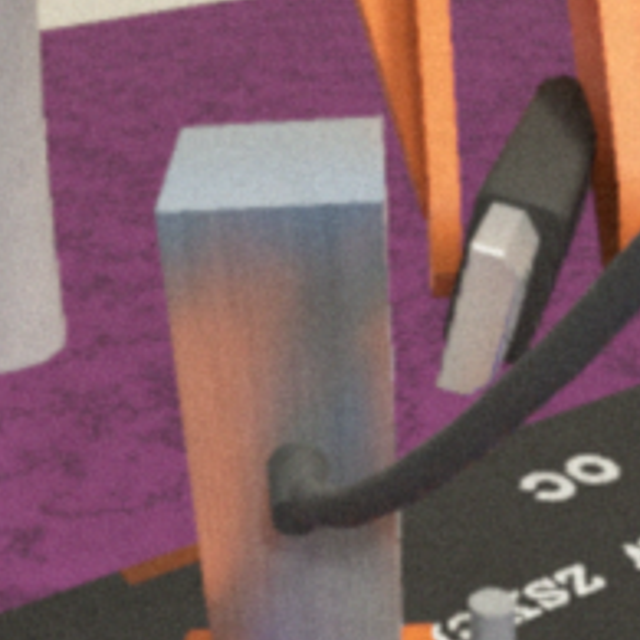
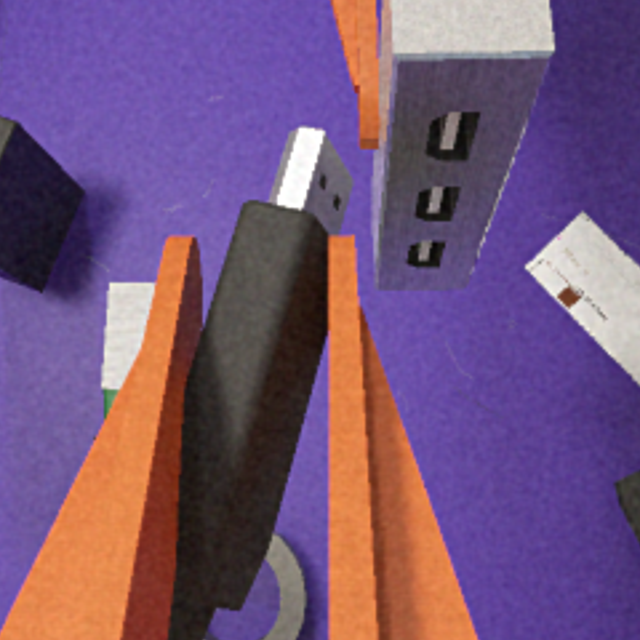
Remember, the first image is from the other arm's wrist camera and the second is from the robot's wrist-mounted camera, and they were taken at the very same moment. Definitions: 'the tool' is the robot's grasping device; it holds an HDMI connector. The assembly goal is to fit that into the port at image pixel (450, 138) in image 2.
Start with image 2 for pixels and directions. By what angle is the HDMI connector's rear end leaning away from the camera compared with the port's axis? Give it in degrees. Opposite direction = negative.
+1
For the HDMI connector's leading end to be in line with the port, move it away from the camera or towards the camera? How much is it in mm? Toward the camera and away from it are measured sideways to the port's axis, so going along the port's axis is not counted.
Away, 2 mm
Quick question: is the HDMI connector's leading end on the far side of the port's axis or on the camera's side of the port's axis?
Camera's side
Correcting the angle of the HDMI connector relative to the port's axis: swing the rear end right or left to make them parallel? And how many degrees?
Right, 16°
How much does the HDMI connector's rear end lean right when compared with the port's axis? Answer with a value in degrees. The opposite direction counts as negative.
-16
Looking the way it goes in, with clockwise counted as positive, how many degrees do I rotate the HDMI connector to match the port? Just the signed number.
+13
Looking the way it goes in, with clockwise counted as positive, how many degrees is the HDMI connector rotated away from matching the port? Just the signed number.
-13
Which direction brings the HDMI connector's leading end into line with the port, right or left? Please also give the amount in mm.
Right, 14 mm
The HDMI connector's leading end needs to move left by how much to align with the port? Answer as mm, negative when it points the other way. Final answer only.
-14
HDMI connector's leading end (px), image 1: (478,326)
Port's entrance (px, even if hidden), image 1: (306,359)
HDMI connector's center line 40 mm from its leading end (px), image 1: (560,155)
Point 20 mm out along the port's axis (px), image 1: (314,254)
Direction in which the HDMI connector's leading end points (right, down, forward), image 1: [-0.33, 0.49, -0.81]
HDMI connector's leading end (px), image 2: (321,151)
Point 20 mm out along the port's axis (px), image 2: (462,321)
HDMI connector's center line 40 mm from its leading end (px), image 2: (207,538)
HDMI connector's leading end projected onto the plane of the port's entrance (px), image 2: (320,135)
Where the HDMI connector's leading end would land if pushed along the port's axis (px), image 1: (480,338)
